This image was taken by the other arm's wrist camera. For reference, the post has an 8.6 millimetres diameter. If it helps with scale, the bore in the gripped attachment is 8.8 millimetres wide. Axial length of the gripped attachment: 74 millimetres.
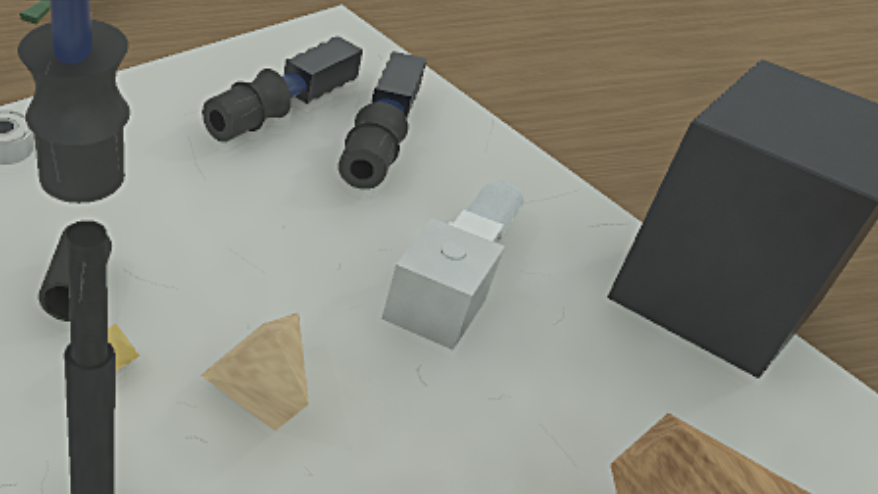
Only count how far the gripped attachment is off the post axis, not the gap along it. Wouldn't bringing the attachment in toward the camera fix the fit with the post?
Yes
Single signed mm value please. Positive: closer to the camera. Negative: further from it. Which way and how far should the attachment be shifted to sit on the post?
4.1
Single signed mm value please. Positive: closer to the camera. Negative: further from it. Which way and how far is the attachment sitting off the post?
-4.1
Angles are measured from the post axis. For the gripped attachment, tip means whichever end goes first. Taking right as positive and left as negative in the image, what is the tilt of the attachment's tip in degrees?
2°
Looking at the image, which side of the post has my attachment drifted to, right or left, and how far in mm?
Left, 0.7 mm
